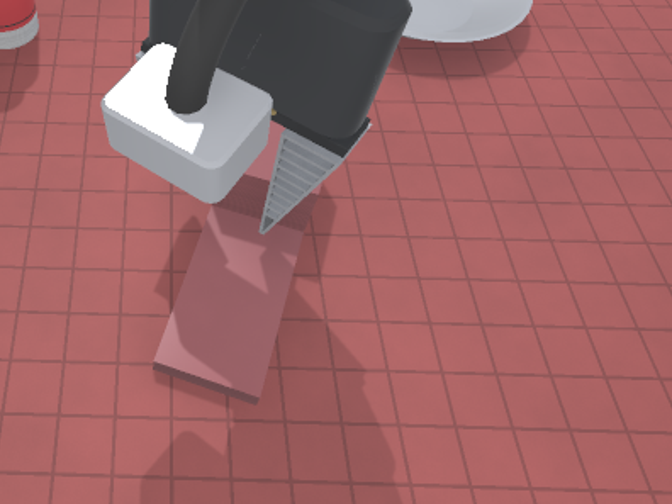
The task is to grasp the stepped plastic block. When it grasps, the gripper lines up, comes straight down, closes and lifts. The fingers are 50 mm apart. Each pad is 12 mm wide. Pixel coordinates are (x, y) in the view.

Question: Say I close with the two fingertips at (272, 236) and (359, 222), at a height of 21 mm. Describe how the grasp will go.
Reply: It slips out as the fingers close.
